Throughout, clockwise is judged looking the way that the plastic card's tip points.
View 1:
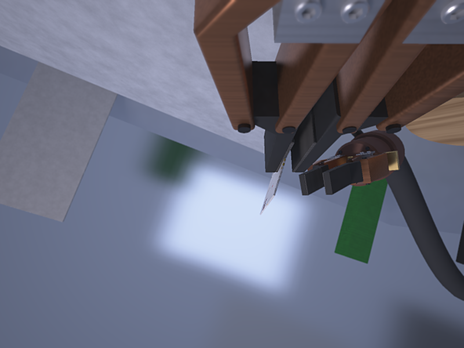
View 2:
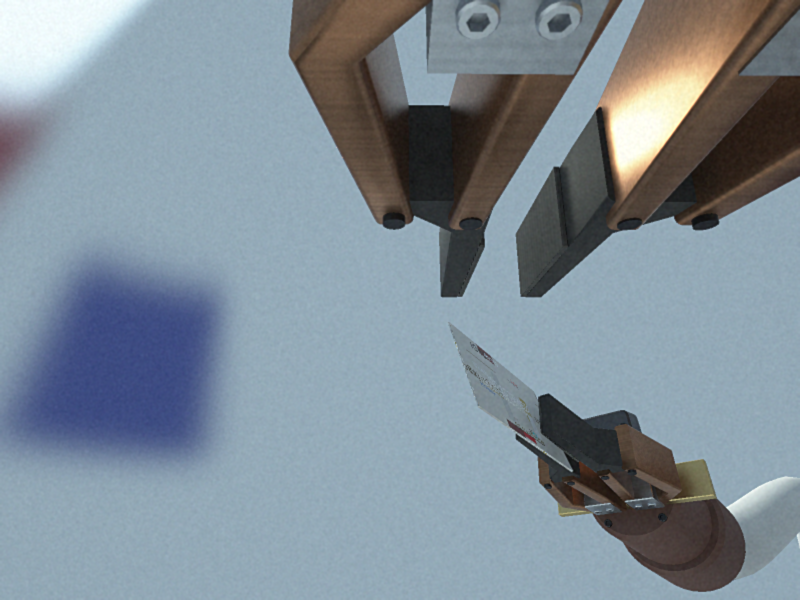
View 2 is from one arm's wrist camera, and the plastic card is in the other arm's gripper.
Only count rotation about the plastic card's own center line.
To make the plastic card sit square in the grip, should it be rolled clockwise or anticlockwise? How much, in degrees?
18.9° anticlockwise
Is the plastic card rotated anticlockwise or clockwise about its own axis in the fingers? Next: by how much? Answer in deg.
18.9° clockwise
